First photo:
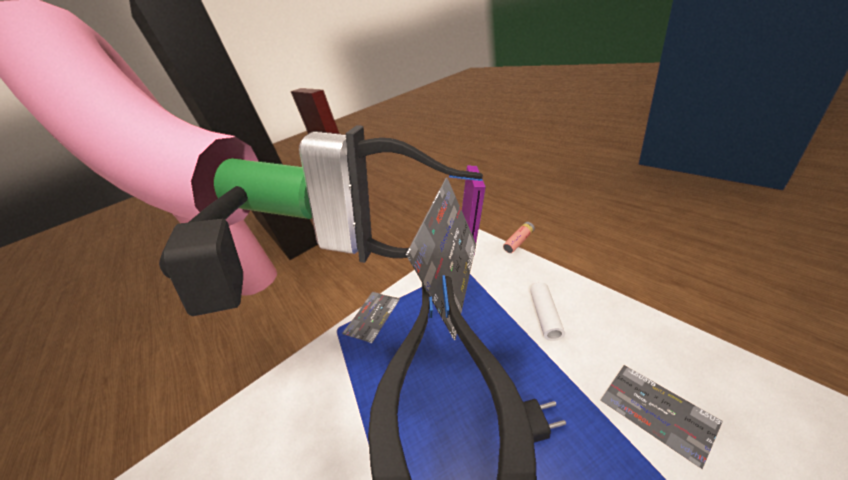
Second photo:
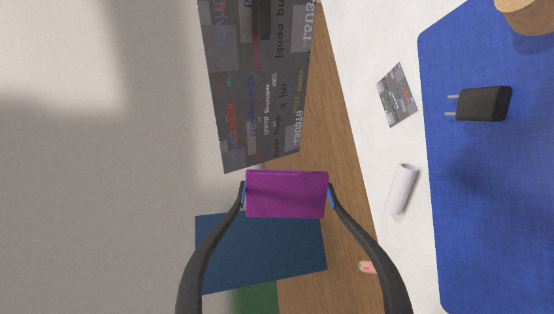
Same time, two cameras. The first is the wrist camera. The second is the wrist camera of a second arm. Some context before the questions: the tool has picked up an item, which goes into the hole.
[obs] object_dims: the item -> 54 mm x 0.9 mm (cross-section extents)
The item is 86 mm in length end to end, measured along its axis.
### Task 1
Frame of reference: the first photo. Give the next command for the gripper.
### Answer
Swing the item's tail end 15.2 deg to the right and 6.2 deg further from the camera, pivoting on its leading end. Roll it 27.8 deg clockwise, as seen from its tail end. Move the item 6.5 mm to the right and 19.9 mm further from the camera. Then push it straight in.

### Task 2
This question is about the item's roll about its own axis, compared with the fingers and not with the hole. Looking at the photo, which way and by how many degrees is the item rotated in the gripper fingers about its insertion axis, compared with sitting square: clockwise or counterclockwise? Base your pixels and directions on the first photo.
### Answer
counterclockwise, 27.7°

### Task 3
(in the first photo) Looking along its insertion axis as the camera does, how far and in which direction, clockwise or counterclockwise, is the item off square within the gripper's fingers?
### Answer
It's 27.7° counterclockwise off square in the fingers.
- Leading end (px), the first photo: (462, 212)
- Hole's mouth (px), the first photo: (474, 223)
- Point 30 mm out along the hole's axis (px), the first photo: (481, 248)
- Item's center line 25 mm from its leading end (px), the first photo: (455, 232)
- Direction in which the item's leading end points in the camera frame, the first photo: [0.25, -0.54, 0.80]
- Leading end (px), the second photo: (264, 161)
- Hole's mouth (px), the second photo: (287, 172)
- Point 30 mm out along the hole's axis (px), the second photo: (289, 132)
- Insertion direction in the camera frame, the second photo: [-0.04, 0.94, 0.34]
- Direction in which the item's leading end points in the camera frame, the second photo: [-0.04, 0.81, 0.59]
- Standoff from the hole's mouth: 12.4 mm
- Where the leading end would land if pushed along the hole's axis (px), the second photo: (264, 179)
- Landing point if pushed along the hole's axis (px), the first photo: (459, 204)

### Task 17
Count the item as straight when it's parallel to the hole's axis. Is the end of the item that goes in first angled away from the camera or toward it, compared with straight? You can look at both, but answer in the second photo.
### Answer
away

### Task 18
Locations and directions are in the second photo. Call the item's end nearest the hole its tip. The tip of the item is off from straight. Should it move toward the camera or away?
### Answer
toward
